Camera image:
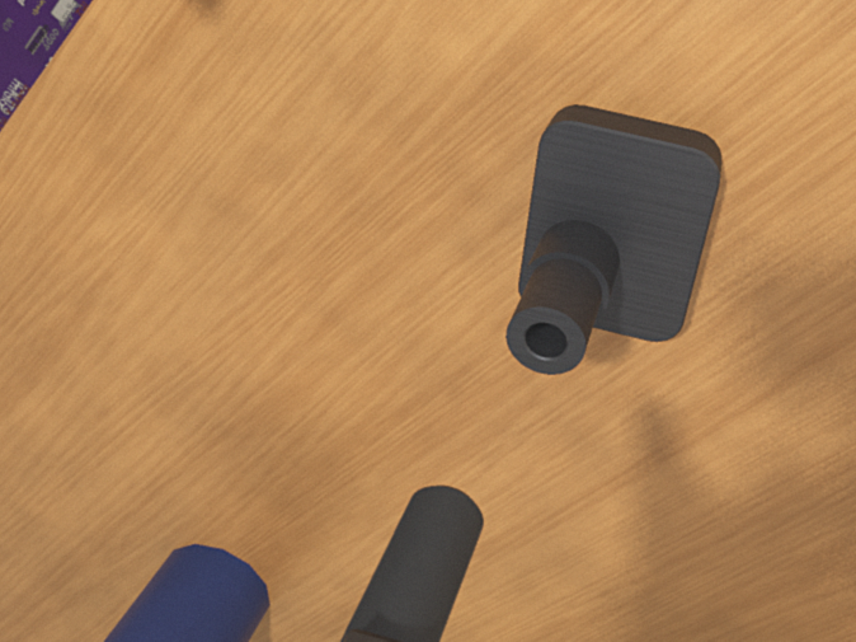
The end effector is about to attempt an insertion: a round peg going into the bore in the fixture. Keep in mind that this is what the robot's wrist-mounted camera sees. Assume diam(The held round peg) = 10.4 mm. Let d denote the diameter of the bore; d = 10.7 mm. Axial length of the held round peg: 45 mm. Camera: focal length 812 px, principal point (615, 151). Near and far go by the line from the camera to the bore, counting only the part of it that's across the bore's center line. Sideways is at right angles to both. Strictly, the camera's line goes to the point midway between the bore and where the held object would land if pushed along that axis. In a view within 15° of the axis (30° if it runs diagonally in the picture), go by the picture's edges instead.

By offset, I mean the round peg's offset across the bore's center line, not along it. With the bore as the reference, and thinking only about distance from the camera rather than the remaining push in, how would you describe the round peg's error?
Closer to the camera than the target

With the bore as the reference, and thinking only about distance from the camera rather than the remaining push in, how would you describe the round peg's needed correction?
Further from the camera

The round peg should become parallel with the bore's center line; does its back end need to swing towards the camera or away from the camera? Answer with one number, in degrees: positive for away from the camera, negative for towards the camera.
-2

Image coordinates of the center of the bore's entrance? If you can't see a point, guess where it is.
(545, 341)

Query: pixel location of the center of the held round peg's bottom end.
(449, 507)

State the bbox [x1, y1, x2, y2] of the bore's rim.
[524, 323, 566, 359]

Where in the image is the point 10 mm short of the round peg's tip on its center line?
(420, 574)

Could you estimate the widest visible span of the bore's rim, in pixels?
43

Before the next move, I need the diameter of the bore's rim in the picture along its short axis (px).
34

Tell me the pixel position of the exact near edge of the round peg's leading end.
(456, 488)

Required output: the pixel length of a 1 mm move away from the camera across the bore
3.2

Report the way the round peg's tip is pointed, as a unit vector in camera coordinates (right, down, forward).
[0.17, -0.43, 0.89]

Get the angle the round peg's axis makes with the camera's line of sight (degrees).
53

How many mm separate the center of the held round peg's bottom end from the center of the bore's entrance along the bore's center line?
85.5 mm

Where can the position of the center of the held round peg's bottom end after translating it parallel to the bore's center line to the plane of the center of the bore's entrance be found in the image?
(578, 208)
